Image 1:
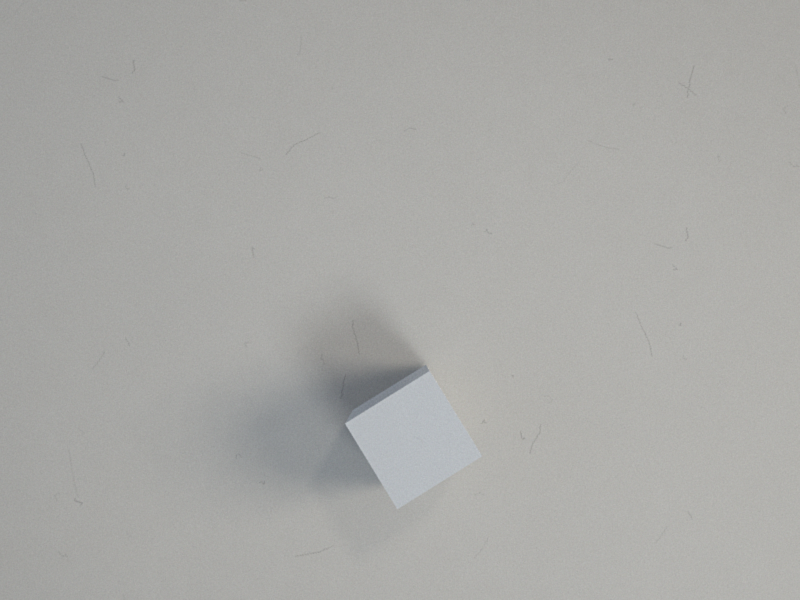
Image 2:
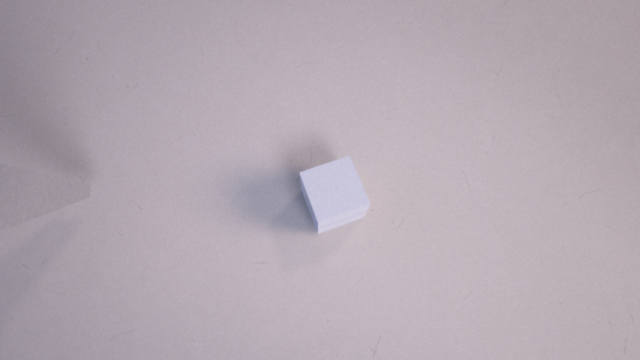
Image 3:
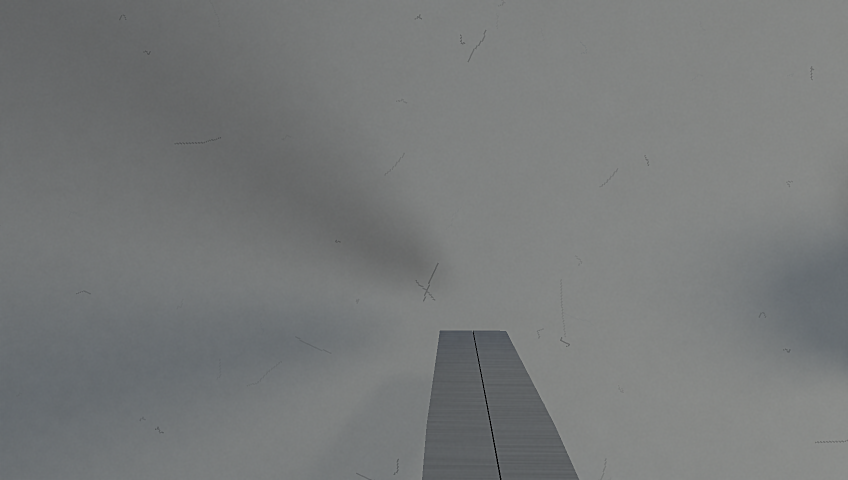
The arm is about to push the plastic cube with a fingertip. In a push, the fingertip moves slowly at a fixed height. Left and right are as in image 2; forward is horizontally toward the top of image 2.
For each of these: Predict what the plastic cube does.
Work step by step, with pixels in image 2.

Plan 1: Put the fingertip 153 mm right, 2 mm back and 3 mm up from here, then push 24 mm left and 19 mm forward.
Center of mass: [333, 196]
Path: [392, 191] to [340, 154]
Looking along the push, its line passes 18 mm right of the center of mass.
Pushing on the right turns it counterclockwise.
Answer: It slides, and turns counterclockwise by about 25° (seen from above).
